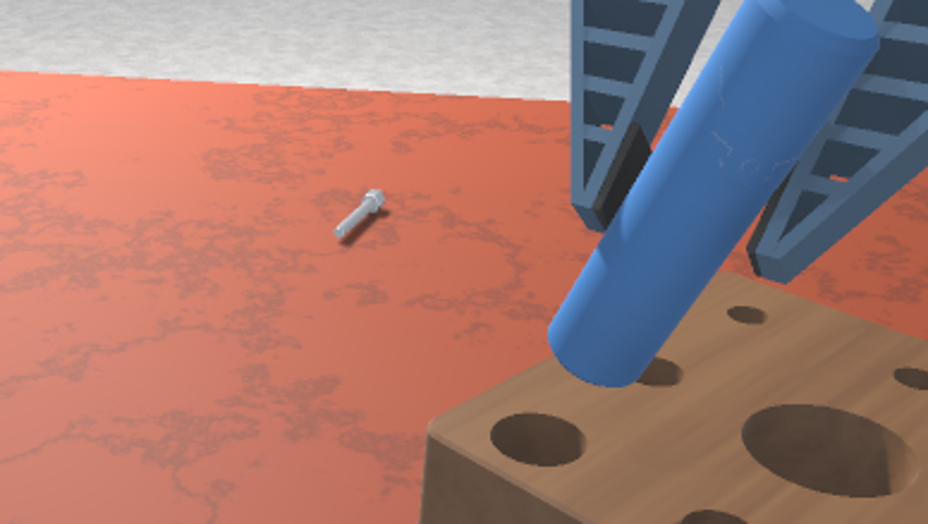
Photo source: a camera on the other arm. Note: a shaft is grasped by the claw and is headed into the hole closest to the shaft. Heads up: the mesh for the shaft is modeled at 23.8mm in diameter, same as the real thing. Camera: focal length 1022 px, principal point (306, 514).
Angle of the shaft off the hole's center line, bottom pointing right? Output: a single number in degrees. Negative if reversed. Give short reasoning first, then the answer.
Bottom at (591, 354)
50 mm back along its center line: (711, 174)
If it were straight, that would be at (633, 136)
The difference has a component of 81.6 px right
At about 5.25 px/mm, that's 81.6 / 5.25 = 15.5 mm
Its back end leans asin(15.5 / 50) = 18° that way, so its bottom points left
=> -18
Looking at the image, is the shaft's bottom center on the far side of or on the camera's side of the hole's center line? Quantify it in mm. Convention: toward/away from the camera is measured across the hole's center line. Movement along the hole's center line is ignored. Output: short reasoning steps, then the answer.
Bottom at (591, 354), hole at (538, 438)
Gap along the axis ≈ 26.4 mm
Pushed straight in, it lands at (573, 448)
Its miss has a component of 4.5 px towards the camera
Scale that way ≈ 2.19 px/mm
Offset = 4.5 / 2.19 = 2.1 mm
=> 2.1 mm to the camera's side
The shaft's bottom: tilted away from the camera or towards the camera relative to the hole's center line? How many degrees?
10° away
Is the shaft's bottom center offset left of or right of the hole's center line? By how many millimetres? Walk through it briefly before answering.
Bottom at (591, 354), hole at (538, 438)
Gap along the axis ≈ 26.4 mm
Pushed straight in, it lands at (573, 448)
Its miss has a component of 36.3 px right
Scale that way ≈ 4.1 px/mm
Offset = 36.3 / 4.1 = 8.9 mm
=> 8.9 mm right
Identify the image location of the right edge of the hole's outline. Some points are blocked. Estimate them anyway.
(587, 446)
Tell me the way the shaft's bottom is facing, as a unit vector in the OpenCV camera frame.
[-0.25, 0.58, 0.77]
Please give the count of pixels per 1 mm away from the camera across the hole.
2.2
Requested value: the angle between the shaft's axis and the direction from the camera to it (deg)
54
